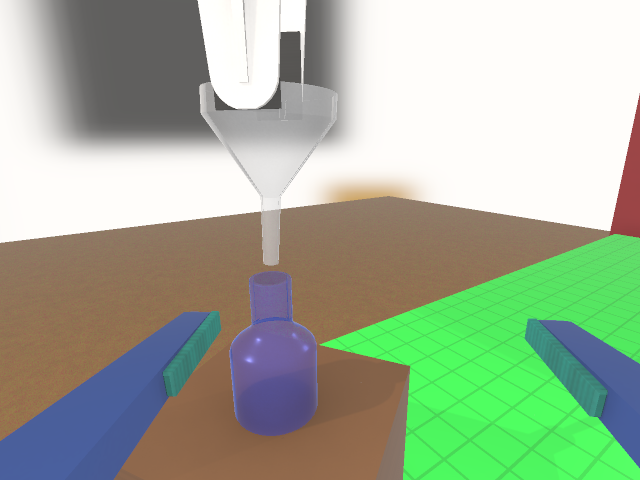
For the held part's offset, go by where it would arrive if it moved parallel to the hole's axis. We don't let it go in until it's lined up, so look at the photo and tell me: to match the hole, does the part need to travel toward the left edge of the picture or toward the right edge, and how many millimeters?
Toward the left edge, 1 mm

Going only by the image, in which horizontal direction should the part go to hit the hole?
Leftward

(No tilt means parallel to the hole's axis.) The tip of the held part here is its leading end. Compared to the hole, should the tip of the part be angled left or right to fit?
Right.

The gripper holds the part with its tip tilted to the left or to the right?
The tip is tilted to the left.
